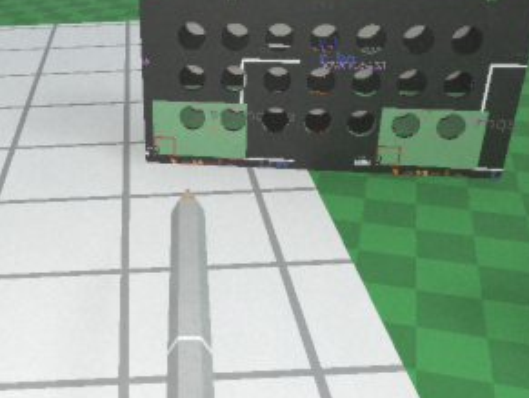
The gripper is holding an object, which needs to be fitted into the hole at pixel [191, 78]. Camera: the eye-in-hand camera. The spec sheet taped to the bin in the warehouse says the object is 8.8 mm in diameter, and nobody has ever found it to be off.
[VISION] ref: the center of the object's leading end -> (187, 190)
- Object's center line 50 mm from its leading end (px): (189, 298)
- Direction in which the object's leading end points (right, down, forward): [0.04, -0.50, 0.87]
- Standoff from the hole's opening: 76.1 mm
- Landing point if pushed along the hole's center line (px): (215, 94)

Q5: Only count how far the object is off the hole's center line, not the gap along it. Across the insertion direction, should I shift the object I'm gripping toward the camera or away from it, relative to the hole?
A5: I should shift it toward the camera.

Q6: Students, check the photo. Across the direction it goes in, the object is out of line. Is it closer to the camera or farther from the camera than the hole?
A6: Farther

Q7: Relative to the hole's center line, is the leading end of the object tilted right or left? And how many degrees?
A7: Left, 8 degrees

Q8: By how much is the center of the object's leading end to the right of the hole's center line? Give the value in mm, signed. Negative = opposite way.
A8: 10.4

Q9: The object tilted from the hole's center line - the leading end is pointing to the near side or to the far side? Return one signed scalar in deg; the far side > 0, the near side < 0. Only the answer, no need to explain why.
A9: 3
